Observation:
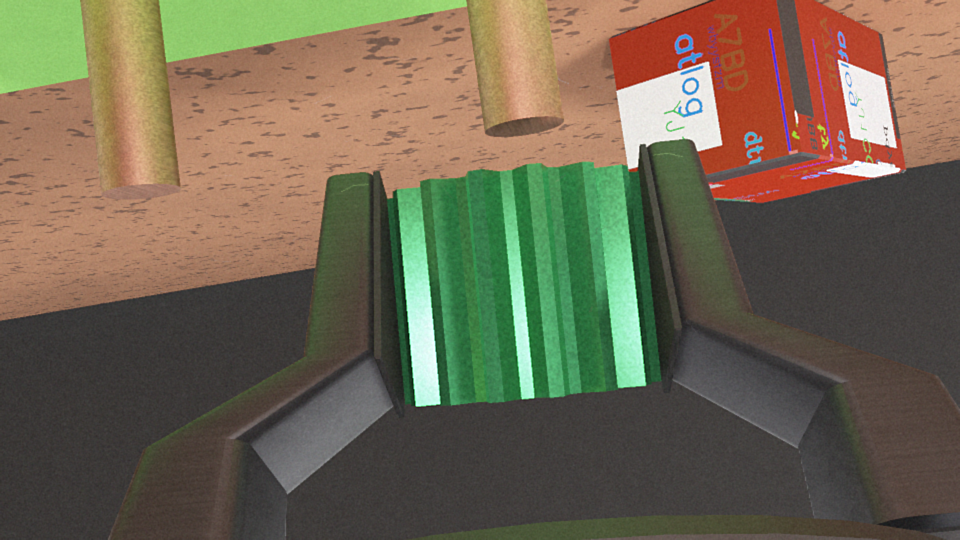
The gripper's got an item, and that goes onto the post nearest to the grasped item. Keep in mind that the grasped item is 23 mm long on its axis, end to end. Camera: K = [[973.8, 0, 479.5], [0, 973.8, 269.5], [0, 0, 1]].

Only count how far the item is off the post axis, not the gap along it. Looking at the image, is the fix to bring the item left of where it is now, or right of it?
The fix is to bring it right.

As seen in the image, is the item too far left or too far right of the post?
Too far left

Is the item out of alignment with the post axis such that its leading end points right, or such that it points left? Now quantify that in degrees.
Right, 2.5°

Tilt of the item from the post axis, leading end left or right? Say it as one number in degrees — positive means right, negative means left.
+2.5

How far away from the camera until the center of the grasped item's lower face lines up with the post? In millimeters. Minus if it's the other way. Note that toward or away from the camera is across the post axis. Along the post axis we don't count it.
-1.4

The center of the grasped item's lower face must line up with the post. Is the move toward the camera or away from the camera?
Toward

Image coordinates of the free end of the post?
[524, 127]

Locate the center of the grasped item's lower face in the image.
[512, 188]

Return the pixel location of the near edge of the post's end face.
[523, 118]

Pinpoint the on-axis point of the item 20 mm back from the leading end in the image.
[529, 361]

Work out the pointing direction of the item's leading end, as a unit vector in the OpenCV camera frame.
[-0.09, -0.99, 0.08]

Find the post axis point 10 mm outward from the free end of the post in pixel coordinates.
[536, 212]

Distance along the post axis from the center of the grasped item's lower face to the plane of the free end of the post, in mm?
6.6 mm

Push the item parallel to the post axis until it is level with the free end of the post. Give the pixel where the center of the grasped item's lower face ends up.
[504, 132]
